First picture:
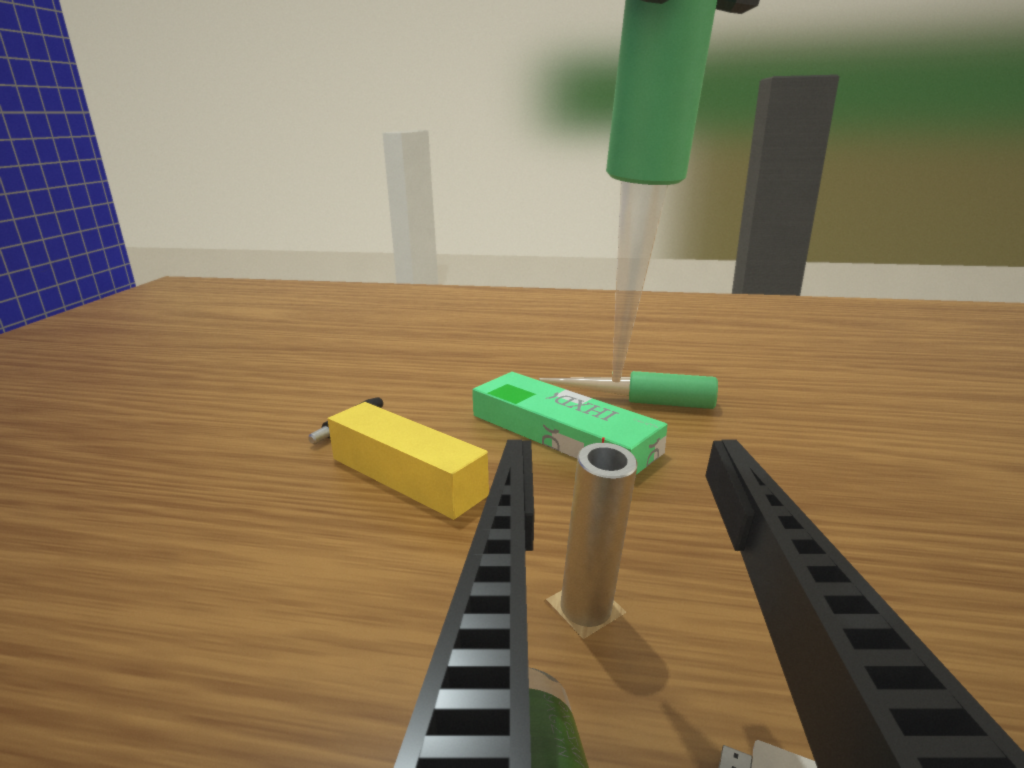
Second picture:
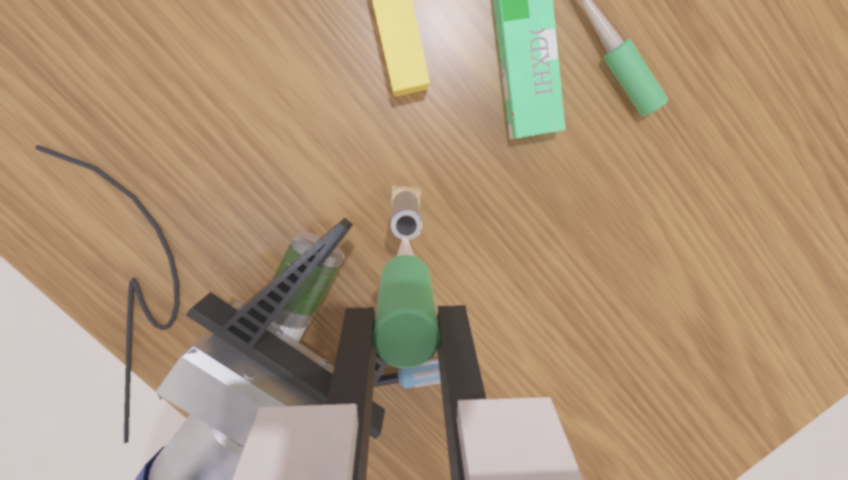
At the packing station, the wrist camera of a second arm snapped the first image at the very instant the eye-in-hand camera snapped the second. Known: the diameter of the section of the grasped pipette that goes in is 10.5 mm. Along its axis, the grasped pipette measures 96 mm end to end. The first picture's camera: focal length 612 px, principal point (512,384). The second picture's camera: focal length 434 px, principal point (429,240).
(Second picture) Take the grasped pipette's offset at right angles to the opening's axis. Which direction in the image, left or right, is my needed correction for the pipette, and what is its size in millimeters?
Right, 1 mm
